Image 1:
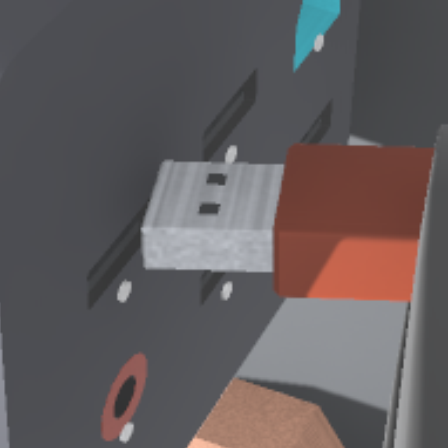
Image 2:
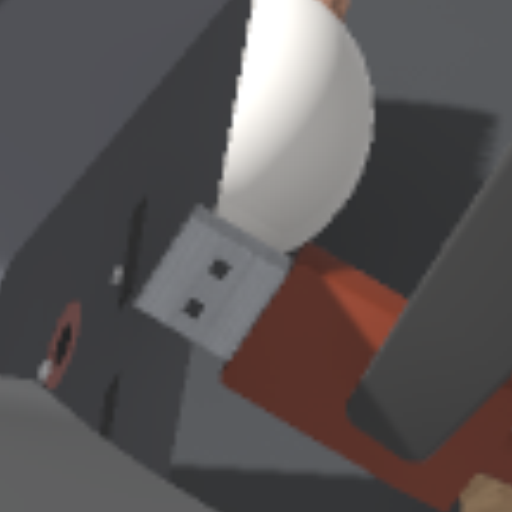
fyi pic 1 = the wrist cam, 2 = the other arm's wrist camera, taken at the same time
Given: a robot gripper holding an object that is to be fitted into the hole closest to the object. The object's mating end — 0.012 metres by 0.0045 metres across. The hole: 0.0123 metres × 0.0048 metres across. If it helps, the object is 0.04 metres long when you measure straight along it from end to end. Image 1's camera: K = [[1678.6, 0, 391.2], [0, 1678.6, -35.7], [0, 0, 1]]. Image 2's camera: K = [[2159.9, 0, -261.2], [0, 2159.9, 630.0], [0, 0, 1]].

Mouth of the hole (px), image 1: (121, 251)
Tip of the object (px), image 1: (152, 212)
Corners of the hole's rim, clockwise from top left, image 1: (153, 192), (153, 229), (88, 311), (87, 274)
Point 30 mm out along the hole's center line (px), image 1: (417, 358)
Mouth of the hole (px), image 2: (132, 252)
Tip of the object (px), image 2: (164, 254)
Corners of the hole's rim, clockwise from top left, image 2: (148, 191), (132, 291), (117, 312), (132, 211)
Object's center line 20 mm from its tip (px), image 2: (325, 349)
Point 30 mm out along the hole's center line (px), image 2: (412, 328)
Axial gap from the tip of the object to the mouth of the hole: 2.3 mm
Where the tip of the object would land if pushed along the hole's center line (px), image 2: (144, 248)
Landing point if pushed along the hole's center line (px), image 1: (130, 205)
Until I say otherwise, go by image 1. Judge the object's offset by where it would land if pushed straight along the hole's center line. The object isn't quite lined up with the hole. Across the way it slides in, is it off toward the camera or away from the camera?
toward
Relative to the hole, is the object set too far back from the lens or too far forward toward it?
Too far forward toward the lens, 2.0 mm.
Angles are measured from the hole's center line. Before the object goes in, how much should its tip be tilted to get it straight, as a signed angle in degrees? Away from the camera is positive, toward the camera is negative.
+11°
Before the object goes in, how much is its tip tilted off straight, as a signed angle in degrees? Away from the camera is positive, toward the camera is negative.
-11°
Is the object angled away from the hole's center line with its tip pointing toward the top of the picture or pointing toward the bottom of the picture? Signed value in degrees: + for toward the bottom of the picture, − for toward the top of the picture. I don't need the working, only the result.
18
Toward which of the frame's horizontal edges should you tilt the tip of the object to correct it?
Toward the top edge
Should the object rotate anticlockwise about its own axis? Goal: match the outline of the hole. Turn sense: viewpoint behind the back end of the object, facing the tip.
Yes
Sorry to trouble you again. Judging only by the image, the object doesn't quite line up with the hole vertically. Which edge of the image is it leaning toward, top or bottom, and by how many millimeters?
Top, 4.2 mm
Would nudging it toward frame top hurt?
Yes
